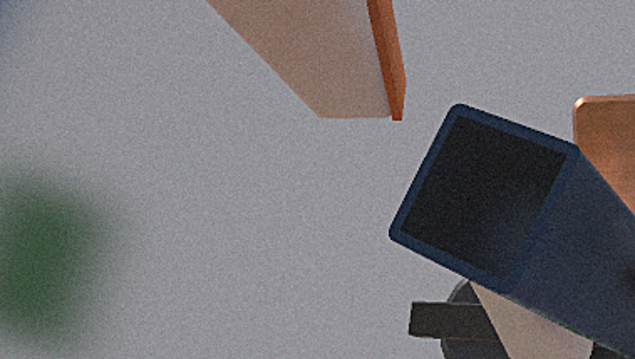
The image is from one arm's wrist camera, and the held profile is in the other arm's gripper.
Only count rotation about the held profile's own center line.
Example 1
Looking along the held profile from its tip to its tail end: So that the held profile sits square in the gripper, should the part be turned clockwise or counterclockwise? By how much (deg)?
counterclockwise, 22 deg
